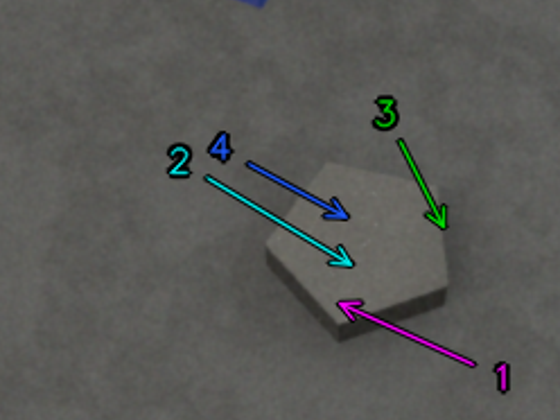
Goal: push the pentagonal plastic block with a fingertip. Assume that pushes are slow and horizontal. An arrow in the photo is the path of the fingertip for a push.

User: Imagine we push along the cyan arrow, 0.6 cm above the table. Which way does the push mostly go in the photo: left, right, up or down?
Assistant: right

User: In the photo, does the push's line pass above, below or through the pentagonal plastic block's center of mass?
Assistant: Below it

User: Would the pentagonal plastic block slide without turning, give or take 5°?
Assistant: No.
